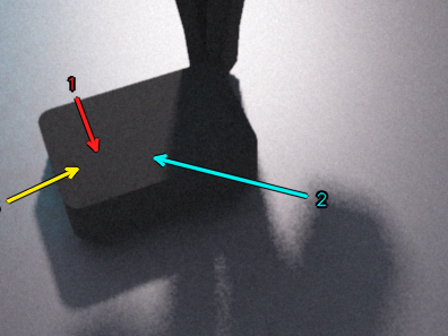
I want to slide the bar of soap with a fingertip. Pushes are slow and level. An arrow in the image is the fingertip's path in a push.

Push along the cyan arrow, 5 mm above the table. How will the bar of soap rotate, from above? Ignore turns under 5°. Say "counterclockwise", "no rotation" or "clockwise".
counterclockwise
